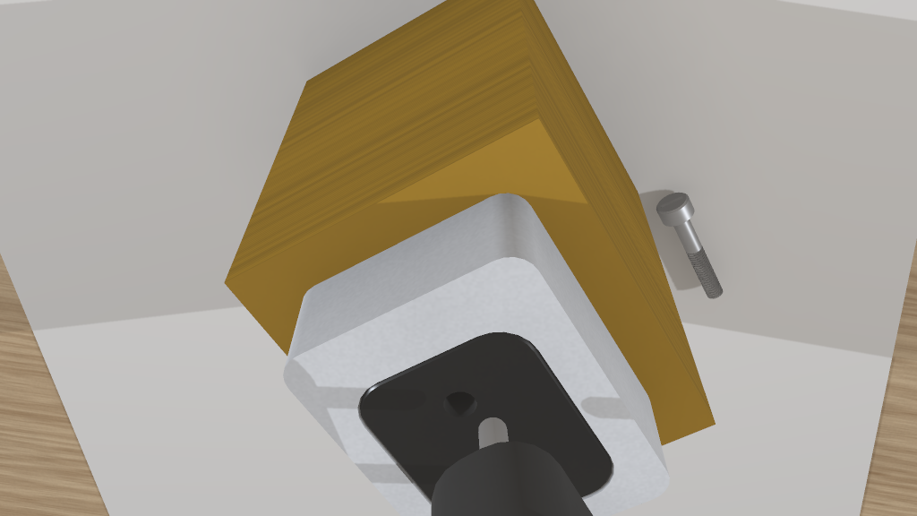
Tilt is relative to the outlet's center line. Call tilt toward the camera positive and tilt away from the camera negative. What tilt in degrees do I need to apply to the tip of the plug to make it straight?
+13°
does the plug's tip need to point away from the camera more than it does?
no
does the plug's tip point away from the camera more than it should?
yes
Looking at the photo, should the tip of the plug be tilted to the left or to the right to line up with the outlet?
To the right.
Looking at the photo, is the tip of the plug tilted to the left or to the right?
To the left.
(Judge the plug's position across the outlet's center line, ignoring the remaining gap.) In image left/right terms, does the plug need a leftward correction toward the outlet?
Yes
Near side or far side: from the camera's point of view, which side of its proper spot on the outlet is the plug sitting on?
Near side
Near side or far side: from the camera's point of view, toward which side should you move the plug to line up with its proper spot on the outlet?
Far side
